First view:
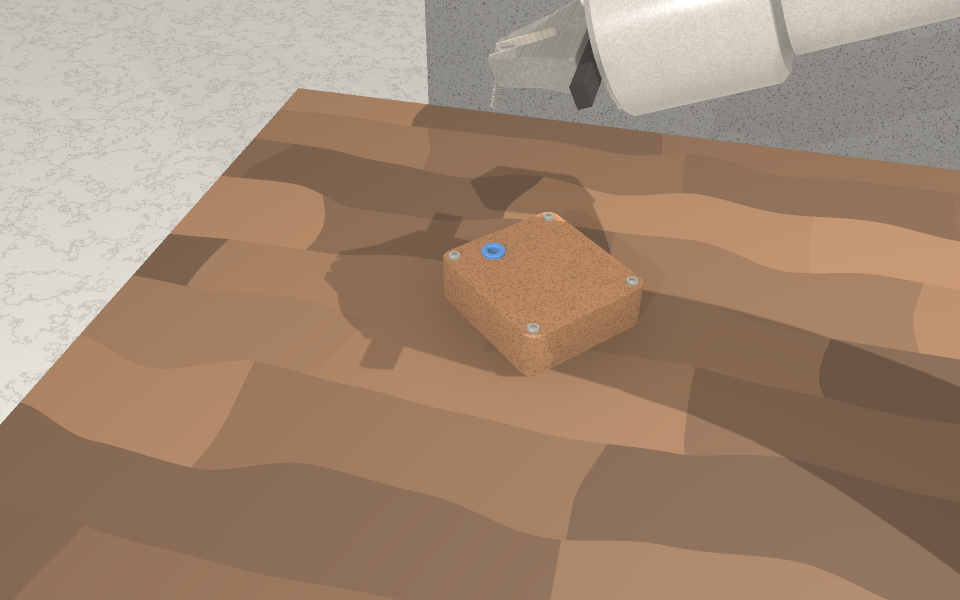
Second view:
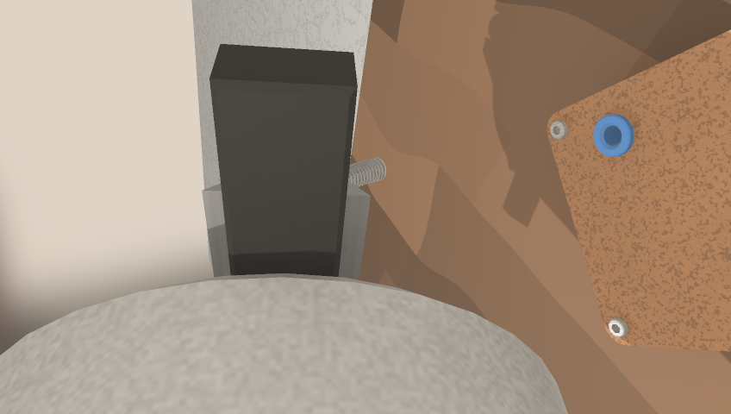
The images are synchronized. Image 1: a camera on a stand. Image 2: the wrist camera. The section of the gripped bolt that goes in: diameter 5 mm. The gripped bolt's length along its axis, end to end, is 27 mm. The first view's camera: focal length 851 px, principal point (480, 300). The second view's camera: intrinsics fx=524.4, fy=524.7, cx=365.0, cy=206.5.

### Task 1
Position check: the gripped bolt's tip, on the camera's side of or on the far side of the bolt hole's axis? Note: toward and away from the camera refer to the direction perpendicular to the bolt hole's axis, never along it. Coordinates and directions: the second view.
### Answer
camera's side

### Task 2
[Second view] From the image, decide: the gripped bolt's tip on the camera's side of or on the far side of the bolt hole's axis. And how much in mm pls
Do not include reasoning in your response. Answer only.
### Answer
1.1 mm to the camera's side

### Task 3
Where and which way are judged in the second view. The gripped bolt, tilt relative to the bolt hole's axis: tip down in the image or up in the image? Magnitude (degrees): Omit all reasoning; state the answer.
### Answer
4.4 degrees up

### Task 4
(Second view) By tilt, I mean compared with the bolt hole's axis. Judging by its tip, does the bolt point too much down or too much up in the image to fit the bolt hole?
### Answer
up

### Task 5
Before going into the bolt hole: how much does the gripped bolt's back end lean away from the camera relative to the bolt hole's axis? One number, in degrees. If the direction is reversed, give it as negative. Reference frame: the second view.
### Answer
-8.3

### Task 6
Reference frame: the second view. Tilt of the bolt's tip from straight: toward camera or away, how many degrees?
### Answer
Away, 8.3°

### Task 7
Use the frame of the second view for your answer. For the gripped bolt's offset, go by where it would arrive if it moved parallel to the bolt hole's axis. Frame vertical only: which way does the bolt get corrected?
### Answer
Toward the bottom

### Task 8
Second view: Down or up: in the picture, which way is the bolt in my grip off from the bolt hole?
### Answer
up
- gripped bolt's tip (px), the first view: (495, 106)
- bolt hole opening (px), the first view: (493, 249)
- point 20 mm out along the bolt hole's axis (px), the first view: (494, 214)
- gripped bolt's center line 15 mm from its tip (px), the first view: (501, 74)
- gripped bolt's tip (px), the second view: (379, 168)
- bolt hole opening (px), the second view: (610, 136)
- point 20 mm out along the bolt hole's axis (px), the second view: (558, 146)
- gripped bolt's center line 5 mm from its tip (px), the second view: (360, 173)
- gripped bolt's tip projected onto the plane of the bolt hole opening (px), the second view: (611, 124)
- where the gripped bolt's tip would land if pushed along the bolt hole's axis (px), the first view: (492, 245)

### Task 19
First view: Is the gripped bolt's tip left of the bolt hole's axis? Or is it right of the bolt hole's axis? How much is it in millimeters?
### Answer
0.4 mm left

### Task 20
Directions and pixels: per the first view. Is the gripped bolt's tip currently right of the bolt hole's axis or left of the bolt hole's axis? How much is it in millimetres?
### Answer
0.4 mm left

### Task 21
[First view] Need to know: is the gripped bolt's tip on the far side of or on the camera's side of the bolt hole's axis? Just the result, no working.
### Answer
far side

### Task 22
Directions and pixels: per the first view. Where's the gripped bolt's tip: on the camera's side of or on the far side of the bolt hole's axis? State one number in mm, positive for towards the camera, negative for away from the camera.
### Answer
-3.1
